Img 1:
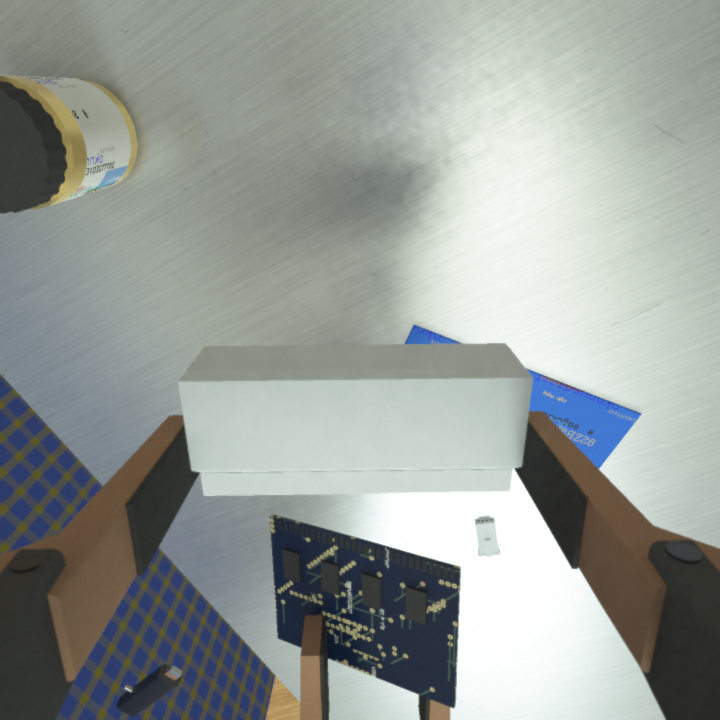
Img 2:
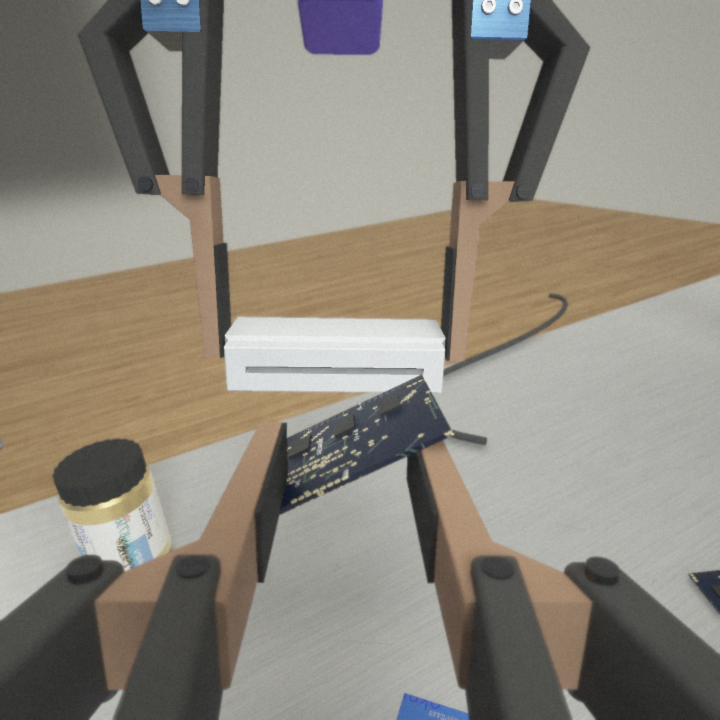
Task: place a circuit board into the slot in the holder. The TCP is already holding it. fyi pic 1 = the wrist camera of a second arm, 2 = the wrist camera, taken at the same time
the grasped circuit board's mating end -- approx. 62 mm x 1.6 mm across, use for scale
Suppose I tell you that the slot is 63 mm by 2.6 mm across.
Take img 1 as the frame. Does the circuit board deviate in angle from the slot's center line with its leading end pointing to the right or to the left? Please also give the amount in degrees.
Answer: Left, 0.3 degrees
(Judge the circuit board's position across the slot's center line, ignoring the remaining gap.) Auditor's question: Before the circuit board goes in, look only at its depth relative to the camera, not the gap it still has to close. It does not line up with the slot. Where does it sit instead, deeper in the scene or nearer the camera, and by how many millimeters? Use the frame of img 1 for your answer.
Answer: Deeper in the scene, 5.7 mm
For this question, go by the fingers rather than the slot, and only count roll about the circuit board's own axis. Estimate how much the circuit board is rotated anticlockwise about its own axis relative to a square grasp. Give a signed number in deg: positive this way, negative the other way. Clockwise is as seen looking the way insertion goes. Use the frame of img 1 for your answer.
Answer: 26.9
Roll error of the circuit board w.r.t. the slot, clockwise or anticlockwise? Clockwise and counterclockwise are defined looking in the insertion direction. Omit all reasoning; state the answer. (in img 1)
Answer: Anticlockwise
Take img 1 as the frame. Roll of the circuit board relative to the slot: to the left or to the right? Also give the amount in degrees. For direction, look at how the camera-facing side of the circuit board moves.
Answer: Left, 26.9 degrees
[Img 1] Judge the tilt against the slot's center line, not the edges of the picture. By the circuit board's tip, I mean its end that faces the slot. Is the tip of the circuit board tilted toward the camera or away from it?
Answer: away
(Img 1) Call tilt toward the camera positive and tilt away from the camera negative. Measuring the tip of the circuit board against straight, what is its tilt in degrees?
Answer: -7.3°
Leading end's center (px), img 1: (357, 538)
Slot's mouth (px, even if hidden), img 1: (357, 475)
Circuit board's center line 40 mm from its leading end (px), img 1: (359, 650)
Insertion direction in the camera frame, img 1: [-0.01, -0.93, -0.38]
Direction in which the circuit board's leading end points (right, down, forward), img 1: [-0.01, -0.97, -0.26]
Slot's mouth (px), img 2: (334, 370)
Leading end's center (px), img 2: (332, 418)
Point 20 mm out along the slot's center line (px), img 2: (333, 394)
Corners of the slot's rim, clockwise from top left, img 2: (245, 366), (423, 368), (423, 375), (246, 373)
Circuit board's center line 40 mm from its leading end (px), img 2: (327, 476)
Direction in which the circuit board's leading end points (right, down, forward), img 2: [-0.02, -0.23, 0.97]
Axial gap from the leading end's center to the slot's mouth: 0.0260 m
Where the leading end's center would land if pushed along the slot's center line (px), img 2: (334, 385)
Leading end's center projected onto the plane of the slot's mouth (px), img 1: (357, 463)
